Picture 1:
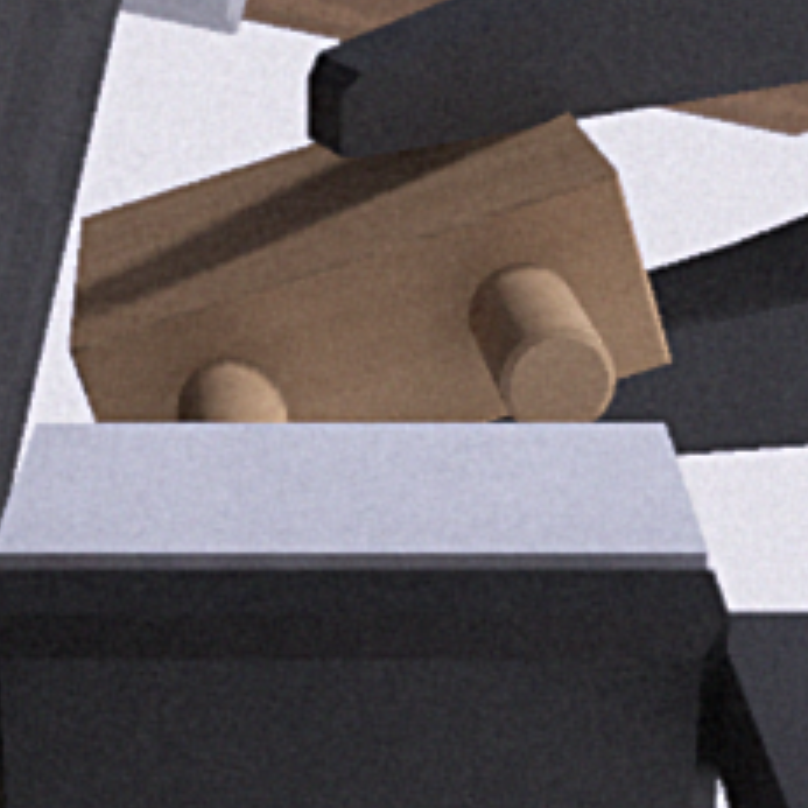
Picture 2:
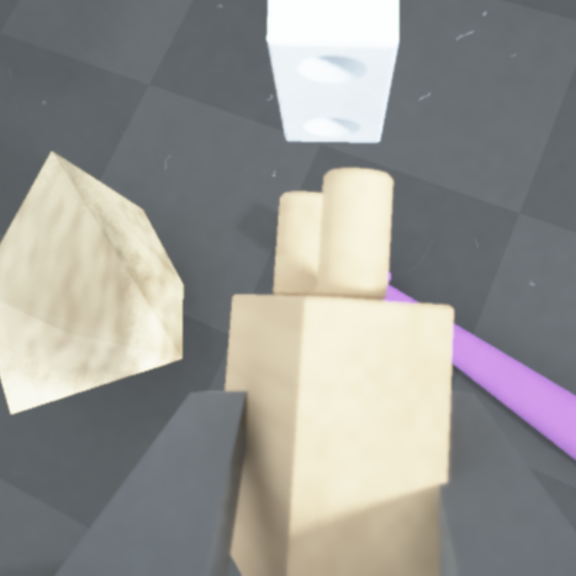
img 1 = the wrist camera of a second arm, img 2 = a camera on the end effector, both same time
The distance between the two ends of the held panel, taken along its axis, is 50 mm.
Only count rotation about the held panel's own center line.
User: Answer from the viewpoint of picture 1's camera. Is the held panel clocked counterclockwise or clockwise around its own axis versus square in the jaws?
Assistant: counterclockwise
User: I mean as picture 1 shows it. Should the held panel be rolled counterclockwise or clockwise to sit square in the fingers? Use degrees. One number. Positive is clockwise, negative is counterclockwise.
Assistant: 16.6
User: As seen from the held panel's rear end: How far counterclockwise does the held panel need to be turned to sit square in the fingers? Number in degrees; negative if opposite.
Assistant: 16.6
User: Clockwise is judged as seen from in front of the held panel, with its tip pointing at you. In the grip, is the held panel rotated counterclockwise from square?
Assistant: yes
